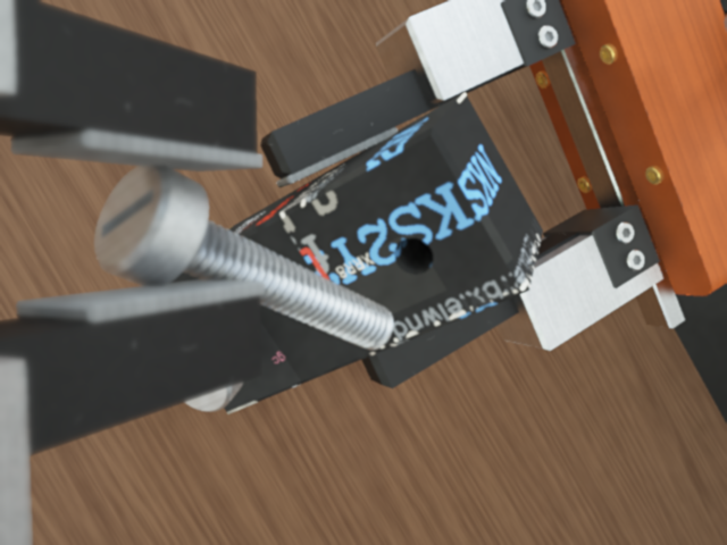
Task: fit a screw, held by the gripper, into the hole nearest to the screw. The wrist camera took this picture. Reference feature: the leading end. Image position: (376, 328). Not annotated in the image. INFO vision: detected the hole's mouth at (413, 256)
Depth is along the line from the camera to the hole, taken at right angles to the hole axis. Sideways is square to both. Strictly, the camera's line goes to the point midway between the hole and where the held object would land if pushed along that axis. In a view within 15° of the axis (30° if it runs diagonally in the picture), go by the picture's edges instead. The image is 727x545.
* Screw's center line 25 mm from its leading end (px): (274, 281)
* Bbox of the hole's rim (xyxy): [394, 237, 433, 274]
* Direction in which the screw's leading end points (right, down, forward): [0.62, 0.35, 0.70]
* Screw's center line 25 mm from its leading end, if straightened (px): (326, 413)
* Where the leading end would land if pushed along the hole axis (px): (415, 263)
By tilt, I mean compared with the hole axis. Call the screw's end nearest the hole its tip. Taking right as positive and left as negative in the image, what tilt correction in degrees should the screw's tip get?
-42.2°
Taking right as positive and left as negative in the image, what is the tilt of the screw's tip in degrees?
42.2°
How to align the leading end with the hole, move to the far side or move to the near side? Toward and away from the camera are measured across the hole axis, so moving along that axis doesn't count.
Near side
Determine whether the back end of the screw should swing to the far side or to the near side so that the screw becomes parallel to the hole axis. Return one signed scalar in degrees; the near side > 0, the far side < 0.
-28.4
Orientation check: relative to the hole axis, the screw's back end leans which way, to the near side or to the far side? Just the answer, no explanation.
Near side
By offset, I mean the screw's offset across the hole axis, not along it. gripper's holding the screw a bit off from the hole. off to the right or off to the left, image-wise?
to the right
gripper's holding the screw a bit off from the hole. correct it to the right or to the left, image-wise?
to the left
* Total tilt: 49.3°
